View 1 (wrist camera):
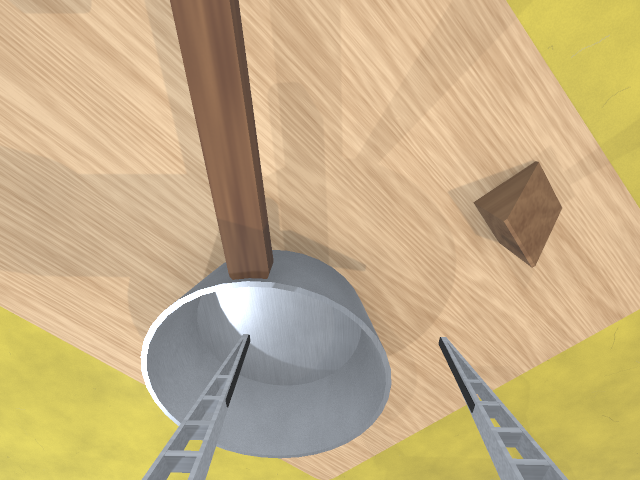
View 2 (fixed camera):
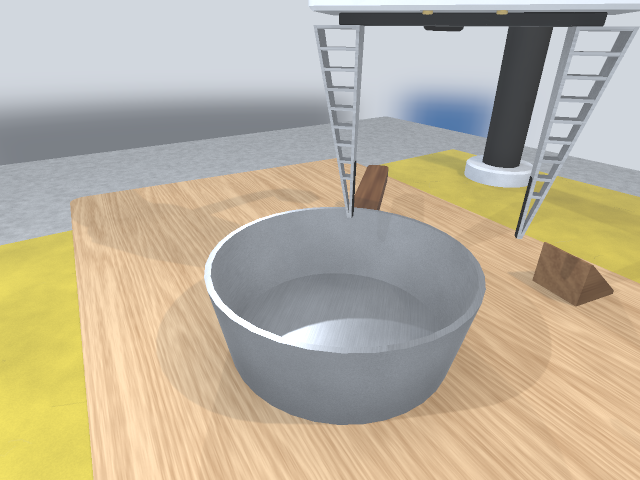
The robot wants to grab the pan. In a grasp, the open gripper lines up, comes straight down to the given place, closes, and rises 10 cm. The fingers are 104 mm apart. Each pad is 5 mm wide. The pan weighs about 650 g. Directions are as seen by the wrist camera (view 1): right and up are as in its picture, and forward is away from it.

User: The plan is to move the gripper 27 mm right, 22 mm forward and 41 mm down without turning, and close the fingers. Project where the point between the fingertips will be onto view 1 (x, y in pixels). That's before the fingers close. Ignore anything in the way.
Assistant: [383, 391]

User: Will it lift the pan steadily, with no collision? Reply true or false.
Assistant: false

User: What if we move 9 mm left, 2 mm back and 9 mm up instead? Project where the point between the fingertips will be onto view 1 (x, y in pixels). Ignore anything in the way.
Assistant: [328, 323]
